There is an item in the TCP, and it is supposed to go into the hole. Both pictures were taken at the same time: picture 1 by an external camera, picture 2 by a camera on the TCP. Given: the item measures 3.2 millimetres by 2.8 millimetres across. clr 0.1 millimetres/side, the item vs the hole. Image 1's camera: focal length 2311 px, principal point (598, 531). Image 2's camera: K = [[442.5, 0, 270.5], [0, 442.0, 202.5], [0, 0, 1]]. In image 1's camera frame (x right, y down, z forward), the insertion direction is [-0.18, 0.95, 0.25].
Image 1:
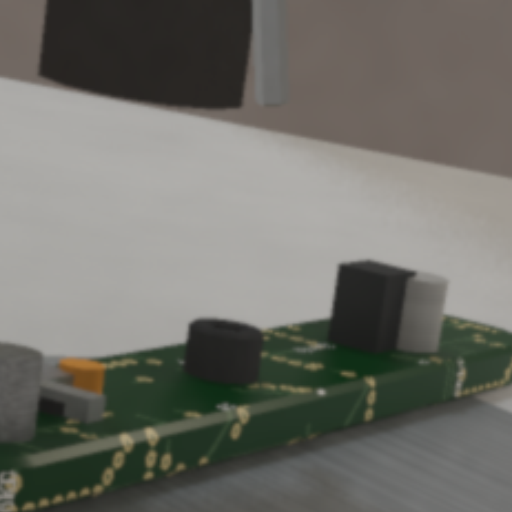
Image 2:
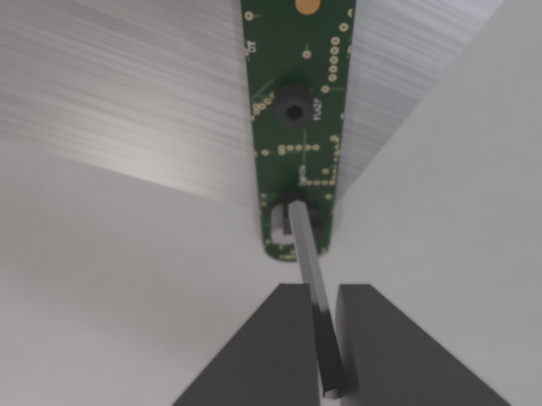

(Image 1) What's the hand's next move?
Tilt the item's rear end 10 deg right and 4 deg to the far side, pivoting on its tip. Move the item 1 mm left and 2 mm to the near side. Then slide it straight in.
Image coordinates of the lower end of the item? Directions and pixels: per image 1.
(272, 103)
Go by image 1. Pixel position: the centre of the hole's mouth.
(227, 325)
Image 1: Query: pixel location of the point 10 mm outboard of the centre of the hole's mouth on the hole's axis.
(241, 224)
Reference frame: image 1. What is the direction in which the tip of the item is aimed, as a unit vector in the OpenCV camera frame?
[-0.02, 0.94, 0.34]
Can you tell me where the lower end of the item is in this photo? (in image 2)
(296, 207)
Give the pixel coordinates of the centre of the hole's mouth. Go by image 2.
(294, 113)
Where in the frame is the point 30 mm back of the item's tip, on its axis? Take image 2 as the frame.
(331, 376)
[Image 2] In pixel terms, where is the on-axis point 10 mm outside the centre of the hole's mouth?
(295, 148)
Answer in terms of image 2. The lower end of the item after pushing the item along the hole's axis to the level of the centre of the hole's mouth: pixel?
(294, 124)
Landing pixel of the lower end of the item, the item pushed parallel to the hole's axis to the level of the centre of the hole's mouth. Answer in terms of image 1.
(241, 323)
